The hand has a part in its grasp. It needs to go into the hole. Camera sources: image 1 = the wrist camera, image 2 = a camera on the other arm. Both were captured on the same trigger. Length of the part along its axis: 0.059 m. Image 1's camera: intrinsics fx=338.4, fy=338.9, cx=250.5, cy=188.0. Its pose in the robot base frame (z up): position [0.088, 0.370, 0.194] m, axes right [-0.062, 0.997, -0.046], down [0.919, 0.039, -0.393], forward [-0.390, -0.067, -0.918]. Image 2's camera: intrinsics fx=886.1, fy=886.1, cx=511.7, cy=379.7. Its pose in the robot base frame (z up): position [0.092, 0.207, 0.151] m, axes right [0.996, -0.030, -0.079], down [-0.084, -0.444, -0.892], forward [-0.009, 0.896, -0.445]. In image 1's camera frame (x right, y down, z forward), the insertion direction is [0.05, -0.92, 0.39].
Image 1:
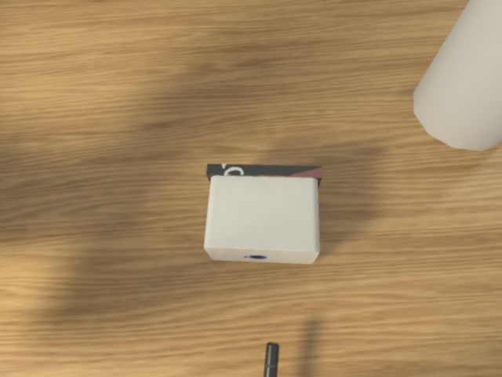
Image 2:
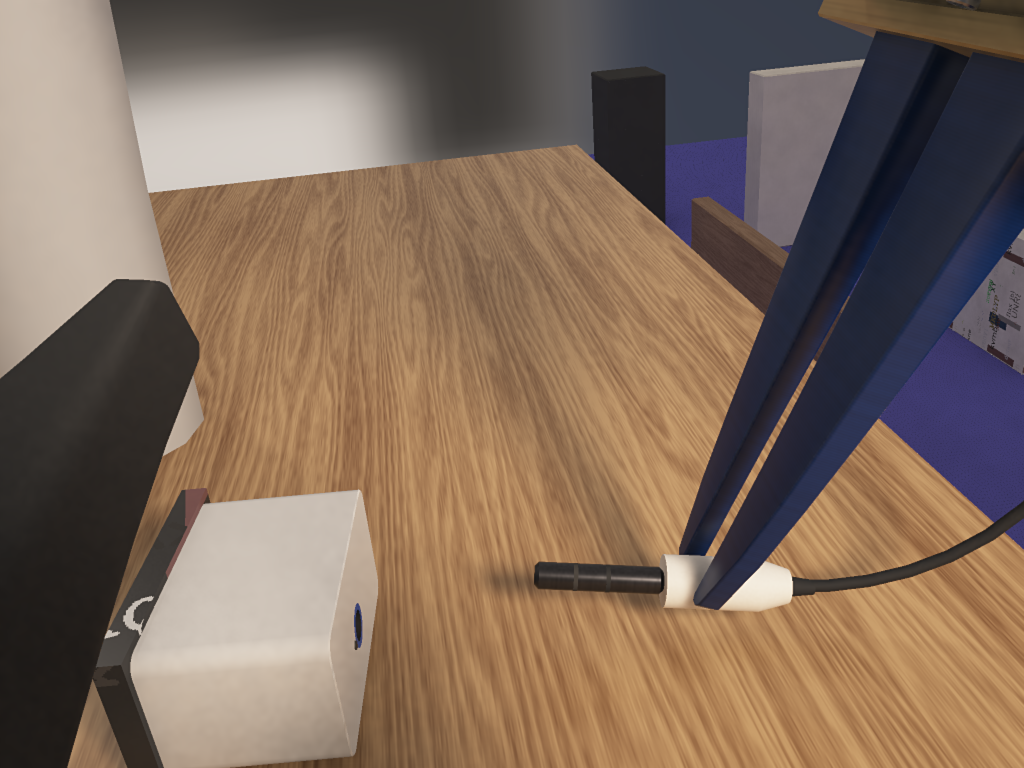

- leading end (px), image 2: [534, 575]
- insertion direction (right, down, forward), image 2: [-1.00, 0.09, 0.00]
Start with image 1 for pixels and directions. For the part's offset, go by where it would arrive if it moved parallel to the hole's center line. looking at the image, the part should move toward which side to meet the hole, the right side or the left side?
the left side
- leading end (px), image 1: [273, 342]
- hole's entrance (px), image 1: [257, 257]
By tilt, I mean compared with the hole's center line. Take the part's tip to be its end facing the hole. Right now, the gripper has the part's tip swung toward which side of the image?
Right
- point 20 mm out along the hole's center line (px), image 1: [256, 296]
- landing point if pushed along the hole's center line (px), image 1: [274, 256]
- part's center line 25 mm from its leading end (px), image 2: [641, 579]
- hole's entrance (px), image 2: [358, 625]
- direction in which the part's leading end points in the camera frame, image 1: [0.11, -0.95, 0.28]
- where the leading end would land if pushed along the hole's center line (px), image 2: [361, 590]
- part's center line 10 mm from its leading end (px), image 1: [271, 365]
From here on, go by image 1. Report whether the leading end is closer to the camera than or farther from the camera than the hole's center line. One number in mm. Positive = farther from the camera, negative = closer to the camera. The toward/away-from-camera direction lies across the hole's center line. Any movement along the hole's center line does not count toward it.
-2
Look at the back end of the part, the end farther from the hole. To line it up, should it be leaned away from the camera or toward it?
Toward it
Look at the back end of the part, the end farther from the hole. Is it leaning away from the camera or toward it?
Away
